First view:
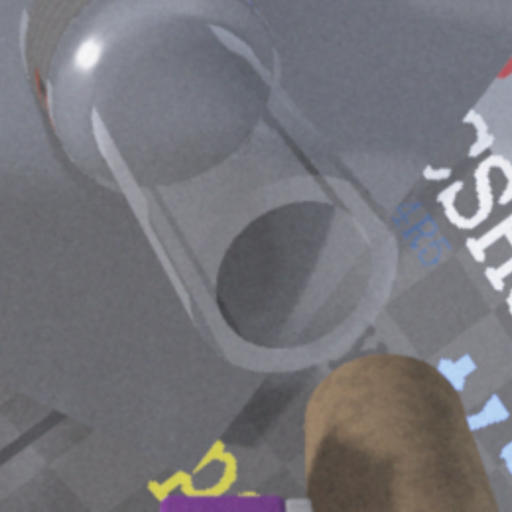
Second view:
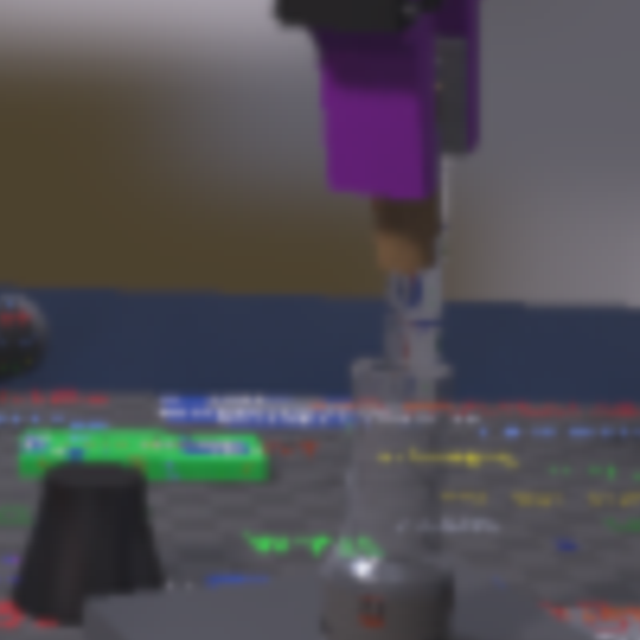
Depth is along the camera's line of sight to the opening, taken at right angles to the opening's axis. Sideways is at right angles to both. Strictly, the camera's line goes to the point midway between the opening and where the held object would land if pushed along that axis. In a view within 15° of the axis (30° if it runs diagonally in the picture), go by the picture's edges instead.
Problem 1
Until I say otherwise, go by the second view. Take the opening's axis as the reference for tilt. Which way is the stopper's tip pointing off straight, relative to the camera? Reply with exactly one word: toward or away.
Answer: away
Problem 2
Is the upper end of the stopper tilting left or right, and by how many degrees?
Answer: Left, 5.4 degrees
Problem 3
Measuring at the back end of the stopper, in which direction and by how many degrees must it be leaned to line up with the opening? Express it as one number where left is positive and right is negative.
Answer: -5.4°
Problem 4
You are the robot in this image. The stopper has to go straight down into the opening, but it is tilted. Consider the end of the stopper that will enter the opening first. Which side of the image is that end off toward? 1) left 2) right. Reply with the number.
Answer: 2
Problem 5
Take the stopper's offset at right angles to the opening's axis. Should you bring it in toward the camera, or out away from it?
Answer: Out away from it
